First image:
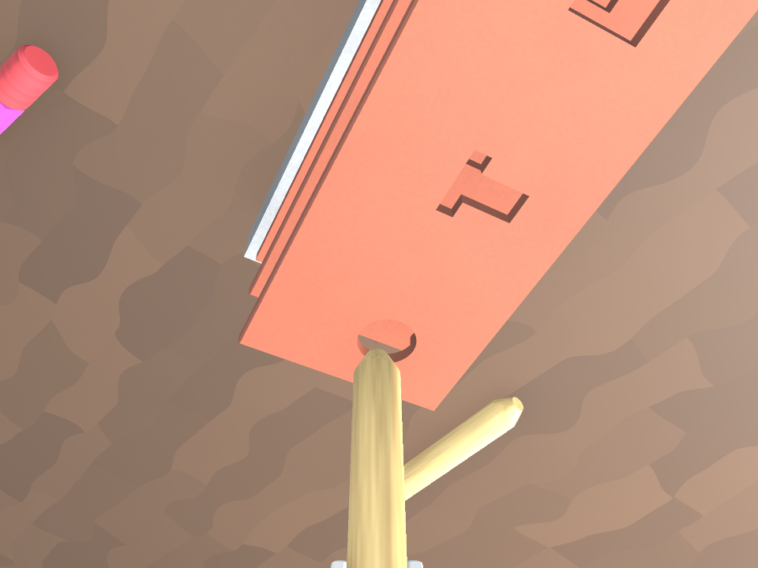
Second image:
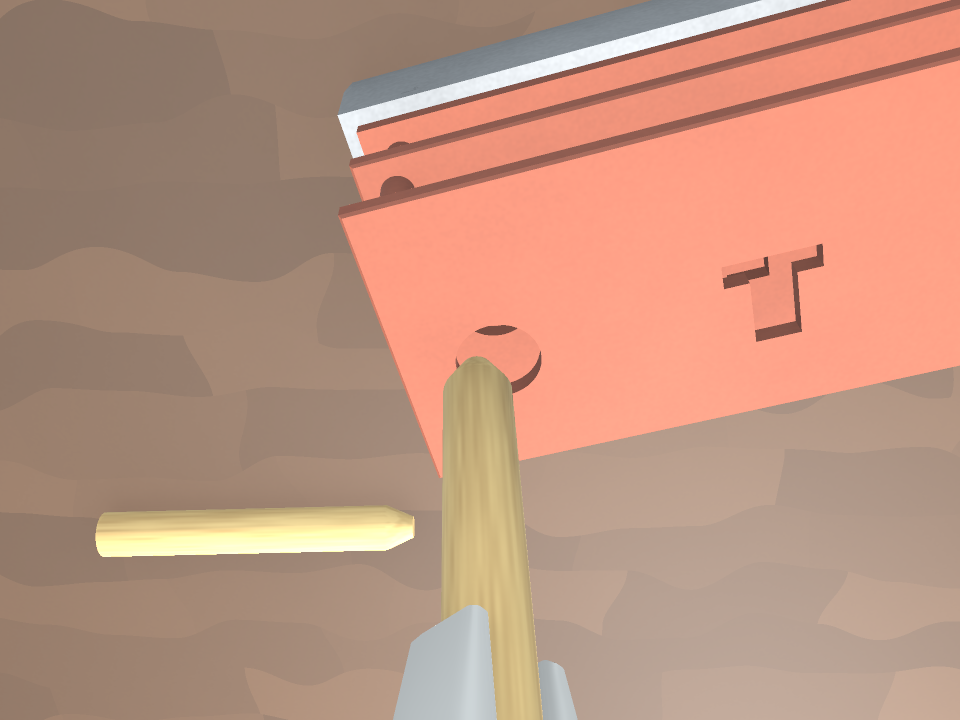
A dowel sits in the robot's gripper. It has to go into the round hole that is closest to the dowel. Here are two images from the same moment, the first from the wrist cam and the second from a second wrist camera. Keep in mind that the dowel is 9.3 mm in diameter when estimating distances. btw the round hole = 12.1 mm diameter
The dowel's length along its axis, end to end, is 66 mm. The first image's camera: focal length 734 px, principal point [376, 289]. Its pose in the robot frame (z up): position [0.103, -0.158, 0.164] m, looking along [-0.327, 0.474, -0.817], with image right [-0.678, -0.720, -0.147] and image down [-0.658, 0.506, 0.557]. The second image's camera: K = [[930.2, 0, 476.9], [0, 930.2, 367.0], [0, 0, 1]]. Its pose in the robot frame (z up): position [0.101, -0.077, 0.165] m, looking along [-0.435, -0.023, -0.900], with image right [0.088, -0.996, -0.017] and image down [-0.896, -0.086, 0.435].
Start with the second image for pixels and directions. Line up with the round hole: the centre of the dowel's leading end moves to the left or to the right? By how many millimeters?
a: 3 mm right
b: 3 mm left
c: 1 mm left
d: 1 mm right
a
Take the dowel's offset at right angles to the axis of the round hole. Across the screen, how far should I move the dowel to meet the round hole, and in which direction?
3 mm to the right
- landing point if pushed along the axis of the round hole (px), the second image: [476, 362]
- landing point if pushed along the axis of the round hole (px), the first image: [376, 350]
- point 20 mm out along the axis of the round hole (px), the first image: [387, 415]
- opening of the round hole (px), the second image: [498, 361]
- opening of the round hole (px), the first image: [386, 341]
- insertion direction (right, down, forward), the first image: [0.00, -0.62, 0.78]
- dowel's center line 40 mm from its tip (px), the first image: [376, 527]
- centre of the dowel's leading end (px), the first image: [376, 356]
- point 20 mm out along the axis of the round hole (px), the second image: [505, 453]
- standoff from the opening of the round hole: 2 mm
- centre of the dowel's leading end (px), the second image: [476, 369]
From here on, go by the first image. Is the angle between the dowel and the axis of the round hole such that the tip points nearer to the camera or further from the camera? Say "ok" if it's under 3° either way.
ok
